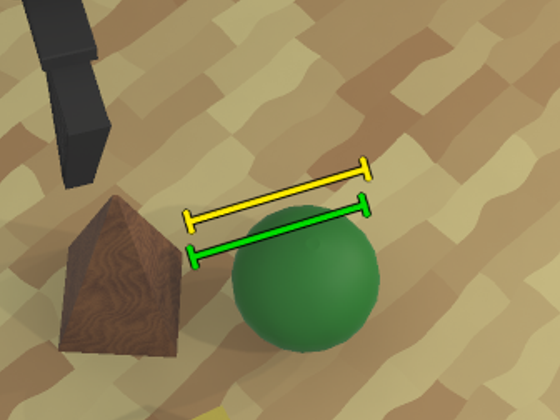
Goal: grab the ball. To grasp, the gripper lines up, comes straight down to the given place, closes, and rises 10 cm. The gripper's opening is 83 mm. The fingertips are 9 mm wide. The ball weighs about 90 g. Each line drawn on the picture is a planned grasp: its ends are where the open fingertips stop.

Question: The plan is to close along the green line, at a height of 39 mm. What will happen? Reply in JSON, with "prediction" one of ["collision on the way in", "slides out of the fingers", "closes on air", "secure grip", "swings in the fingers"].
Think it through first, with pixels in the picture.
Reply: Open fingertips: (192, 257) and (364, 205)
Way in: clear.
The fingers overlap it by 20 mm from their tips.
They meet a corner or a slope.
That's too steep for friction to hold.
Answer: {"prediction": "slides out of the fingers"}
